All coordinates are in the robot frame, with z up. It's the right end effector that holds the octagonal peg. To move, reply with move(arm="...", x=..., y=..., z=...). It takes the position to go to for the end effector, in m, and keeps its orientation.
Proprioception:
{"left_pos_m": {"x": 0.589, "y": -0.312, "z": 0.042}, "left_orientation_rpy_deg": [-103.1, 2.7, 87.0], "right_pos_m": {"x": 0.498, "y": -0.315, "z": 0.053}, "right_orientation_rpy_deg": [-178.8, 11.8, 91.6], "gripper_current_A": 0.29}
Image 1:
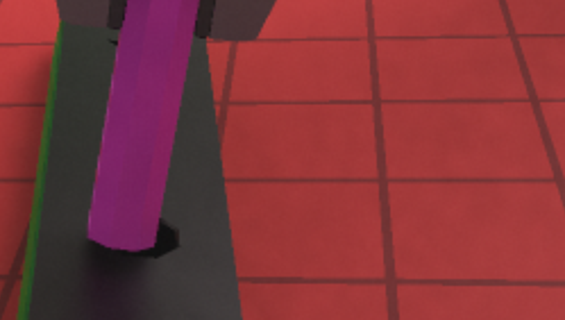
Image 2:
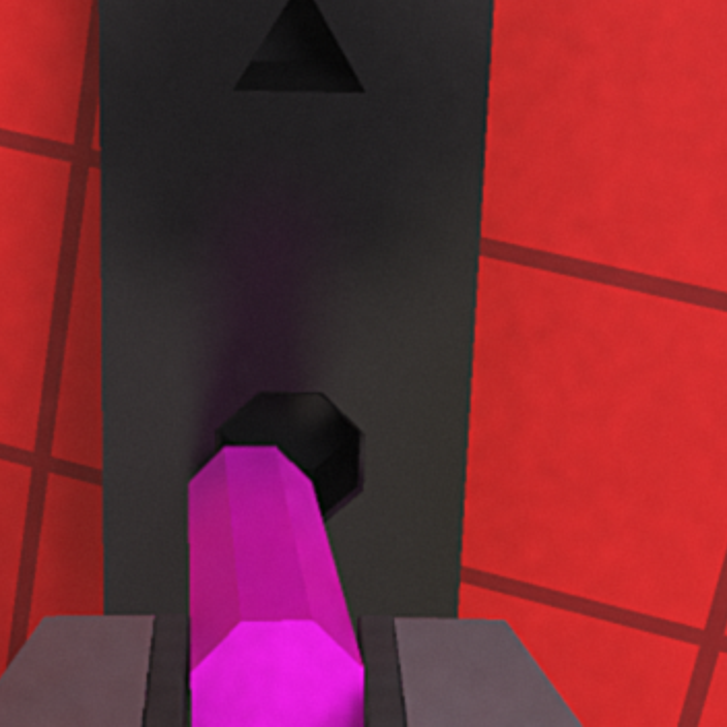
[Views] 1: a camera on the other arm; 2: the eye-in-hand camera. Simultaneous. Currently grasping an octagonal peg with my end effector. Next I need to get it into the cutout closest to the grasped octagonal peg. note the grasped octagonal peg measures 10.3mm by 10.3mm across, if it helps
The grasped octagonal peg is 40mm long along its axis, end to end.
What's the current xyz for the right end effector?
{"x": 0.498, "y": -0.315, "z": 0.053}

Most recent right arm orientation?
[-178.8, 11.8, 91.6]

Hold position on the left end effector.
move(arm="left", x=0.589, y=-0.312, z=0.042)
